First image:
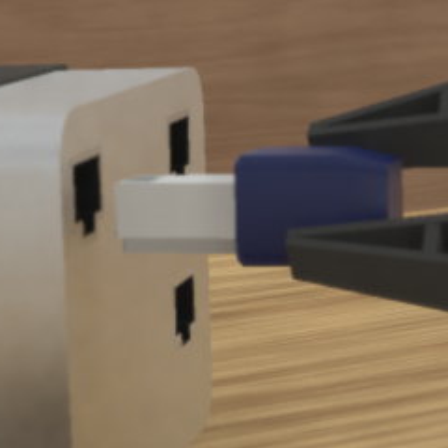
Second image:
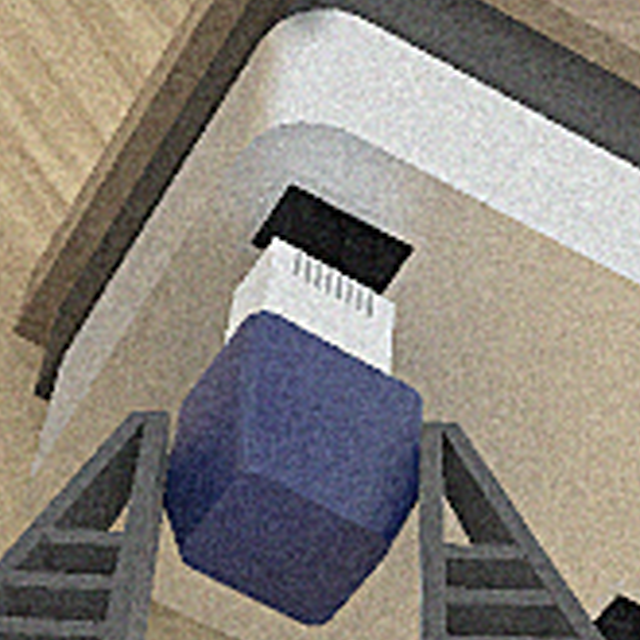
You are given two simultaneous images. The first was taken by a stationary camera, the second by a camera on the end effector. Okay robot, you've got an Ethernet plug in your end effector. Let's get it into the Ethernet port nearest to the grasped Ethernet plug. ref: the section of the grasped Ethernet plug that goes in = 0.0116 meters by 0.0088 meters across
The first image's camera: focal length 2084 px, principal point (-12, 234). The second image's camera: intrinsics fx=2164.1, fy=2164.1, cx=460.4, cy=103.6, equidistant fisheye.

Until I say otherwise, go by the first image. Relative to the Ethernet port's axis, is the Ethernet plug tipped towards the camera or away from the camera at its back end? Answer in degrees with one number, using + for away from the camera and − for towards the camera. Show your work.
Leading end at (127, 206)
30 mm back along its center line: (373, 205)
If it were straight, that would be at (373, 205)
The difference has a component of 0.0 px away from the camera
At about 1.25 px/mm, that's 0.0 / 1.25 = 0.0 mm
Its back end leans asin(0.0 / 30) = 0° that way
=> 0
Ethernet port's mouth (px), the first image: (87, 188)
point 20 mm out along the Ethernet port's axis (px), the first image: (247, 187)
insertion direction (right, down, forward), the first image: [-0.95, 0.00, 0.32]
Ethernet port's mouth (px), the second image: (332, 245)
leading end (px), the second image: (314, 296)
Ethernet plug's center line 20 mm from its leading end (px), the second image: (296, 443)
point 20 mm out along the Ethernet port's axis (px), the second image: (316, 385)
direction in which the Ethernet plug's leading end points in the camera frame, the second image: [0.01, -0.48, 0.88]
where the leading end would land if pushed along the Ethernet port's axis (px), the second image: (318, 263)
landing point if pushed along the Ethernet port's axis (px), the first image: (87, 206)
